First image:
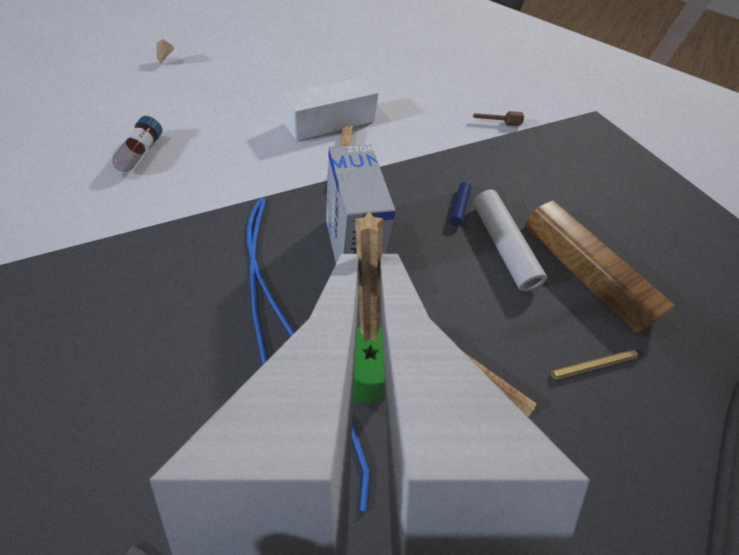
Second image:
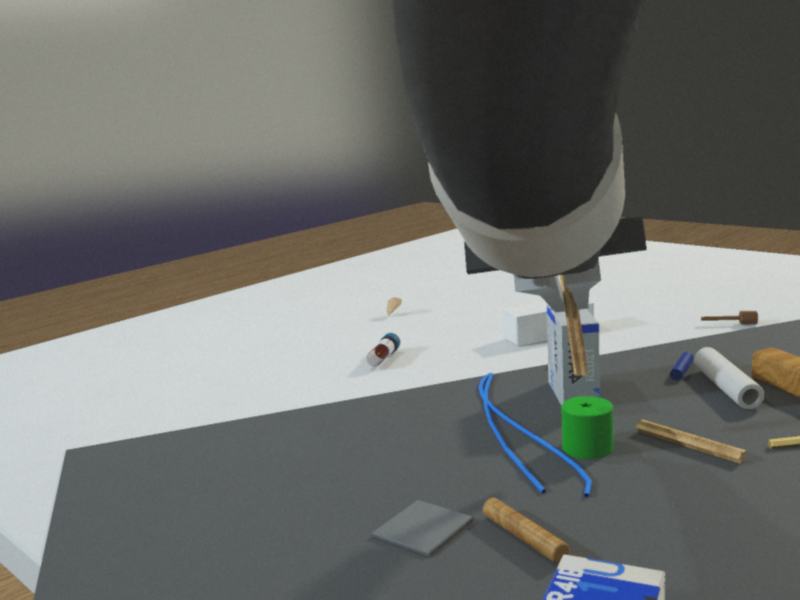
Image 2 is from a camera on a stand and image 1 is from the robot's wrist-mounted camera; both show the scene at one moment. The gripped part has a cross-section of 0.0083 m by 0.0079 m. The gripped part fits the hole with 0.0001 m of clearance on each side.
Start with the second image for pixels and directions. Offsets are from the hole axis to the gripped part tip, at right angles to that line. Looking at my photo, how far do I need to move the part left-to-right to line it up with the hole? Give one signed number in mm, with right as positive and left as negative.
+3 mm

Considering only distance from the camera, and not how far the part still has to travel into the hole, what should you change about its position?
Move it farther from the camera

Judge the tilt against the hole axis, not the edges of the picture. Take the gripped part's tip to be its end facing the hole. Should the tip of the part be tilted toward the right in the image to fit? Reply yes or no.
no

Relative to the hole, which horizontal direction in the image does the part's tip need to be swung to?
Left

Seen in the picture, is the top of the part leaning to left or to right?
left
